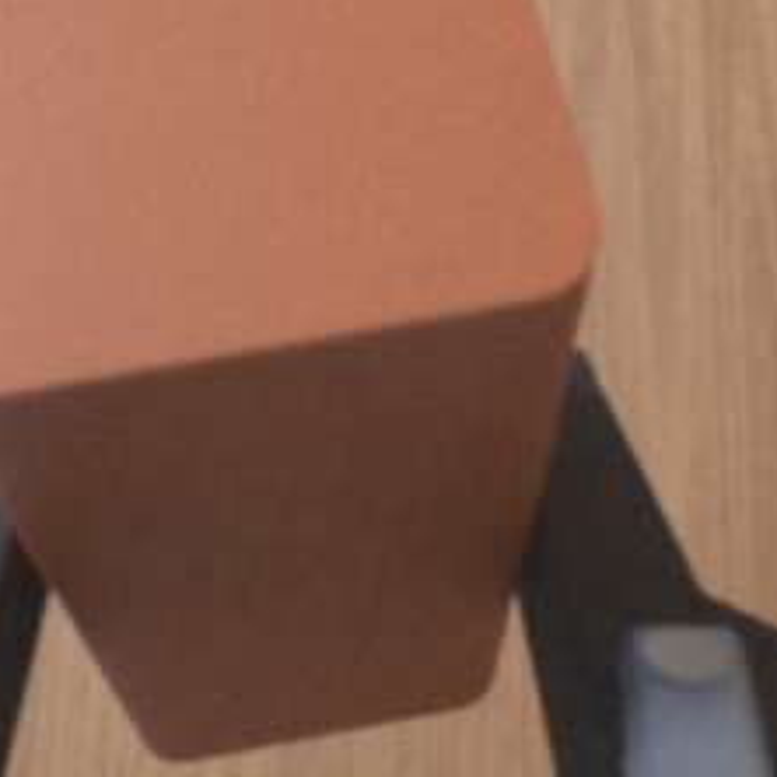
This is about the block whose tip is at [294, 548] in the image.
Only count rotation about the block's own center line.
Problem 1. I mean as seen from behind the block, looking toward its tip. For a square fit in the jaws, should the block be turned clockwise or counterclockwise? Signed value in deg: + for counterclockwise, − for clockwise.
-9.7

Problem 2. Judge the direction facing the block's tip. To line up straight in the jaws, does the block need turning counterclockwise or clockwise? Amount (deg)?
9.7° counterclockwise

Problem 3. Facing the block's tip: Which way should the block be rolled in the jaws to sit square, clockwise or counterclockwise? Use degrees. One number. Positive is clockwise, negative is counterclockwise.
-9.7

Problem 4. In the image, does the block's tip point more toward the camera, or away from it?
away

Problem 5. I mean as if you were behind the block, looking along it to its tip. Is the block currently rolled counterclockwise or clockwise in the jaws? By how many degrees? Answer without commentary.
9.7° counterclockwise
